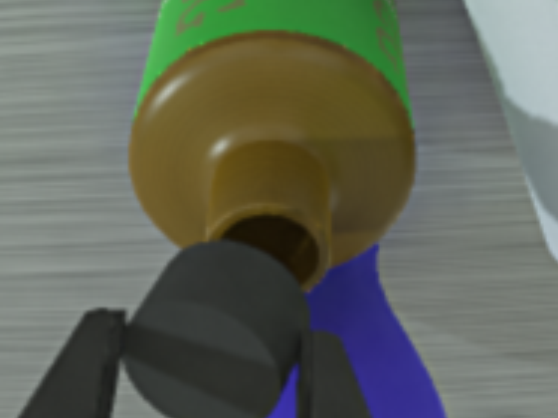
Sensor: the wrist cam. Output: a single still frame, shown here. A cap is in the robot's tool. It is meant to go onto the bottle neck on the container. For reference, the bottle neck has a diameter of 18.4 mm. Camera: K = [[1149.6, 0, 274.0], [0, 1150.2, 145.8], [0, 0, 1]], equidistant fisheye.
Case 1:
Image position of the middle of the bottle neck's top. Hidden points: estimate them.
(267, 255)
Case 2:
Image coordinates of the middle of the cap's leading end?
(234, 306)
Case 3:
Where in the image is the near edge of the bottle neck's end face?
(271, 204)
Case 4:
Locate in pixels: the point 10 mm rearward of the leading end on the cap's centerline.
(210, 350)
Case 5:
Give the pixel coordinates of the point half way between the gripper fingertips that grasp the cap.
(212, 330)
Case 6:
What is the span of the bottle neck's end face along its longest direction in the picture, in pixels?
127
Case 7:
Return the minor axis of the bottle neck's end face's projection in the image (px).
98
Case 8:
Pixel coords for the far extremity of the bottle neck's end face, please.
(263, 303)
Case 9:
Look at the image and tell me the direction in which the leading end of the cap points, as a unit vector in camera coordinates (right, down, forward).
[0.29, -0.47, 0.83]
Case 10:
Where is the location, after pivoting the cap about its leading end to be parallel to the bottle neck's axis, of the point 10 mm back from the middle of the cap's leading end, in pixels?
(230, 356)
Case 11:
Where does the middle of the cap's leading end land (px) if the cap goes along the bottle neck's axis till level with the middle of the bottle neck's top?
(238, 259)
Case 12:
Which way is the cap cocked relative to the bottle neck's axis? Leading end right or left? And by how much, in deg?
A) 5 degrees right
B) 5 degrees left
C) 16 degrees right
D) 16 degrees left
C
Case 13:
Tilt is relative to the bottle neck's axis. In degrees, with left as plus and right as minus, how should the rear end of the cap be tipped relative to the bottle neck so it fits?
-16°
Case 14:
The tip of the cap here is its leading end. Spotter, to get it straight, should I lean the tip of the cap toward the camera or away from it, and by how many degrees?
Toward the camera, 3°
